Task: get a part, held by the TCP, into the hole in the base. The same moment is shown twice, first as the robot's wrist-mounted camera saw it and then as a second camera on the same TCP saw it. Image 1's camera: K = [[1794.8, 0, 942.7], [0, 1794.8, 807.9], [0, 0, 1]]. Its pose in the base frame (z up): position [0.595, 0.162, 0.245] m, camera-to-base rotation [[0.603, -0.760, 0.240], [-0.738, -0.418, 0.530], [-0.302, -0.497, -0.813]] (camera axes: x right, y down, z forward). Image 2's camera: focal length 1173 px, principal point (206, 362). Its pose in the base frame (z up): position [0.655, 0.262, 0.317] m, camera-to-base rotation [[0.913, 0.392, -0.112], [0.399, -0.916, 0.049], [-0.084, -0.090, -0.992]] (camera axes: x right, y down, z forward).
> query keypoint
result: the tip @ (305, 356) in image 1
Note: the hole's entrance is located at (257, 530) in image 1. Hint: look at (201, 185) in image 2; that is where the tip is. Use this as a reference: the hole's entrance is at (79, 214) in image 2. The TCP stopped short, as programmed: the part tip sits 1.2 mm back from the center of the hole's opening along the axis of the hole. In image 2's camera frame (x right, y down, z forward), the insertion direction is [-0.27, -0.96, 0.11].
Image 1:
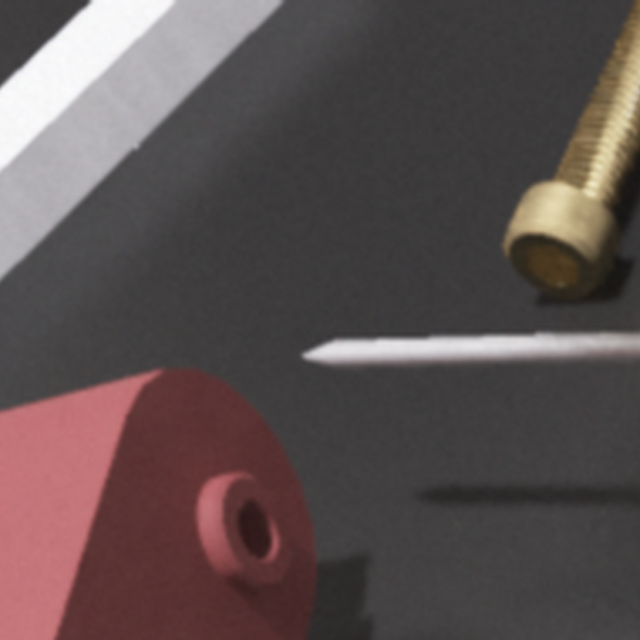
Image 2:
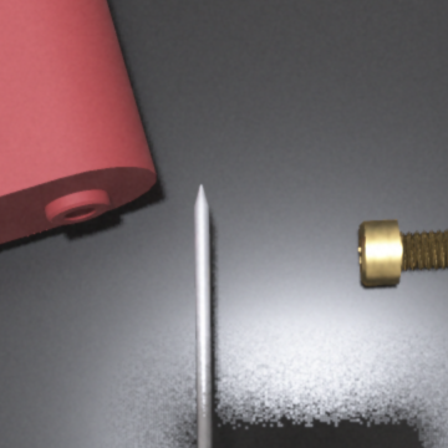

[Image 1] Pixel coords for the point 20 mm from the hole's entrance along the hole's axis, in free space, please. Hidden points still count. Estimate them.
(491, 475)

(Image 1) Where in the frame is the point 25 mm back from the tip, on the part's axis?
(568, 348)

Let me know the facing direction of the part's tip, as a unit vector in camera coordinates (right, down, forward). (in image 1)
[-0.92, -0.07, 0.38]

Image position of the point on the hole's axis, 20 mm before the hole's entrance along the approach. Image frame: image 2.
(118, 353)

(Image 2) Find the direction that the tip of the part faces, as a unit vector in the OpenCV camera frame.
[-0.01, -1.00, 0.08]

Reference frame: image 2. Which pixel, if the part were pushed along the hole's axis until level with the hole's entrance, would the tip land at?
(198, 176)

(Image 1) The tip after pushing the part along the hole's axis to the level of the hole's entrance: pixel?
(292, 359)

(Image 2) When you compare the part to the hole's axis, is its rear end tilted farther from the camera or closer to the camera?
Farther

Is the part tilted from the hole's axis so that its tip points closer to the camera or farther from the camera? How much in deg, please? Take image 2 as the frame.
Closer, 2°

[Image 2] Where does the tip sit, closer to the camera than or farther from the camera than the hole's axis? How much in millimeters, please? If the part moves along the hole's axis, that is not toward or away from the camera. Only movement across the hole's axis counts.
Closer, 2.1 mm

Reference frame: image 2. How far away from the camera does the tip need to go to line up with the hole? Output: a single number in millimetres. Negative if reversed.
2.1

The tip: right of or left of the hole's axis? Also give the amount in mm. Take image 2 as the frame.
Right, 17.0 mm

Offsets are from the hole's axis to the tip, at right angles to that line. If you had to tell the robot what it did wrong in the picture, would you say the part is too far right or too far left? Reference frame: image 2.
I'd say it's too far right.

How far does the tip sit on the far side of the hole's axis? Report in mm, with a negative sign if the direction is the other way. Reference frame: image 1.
12.4
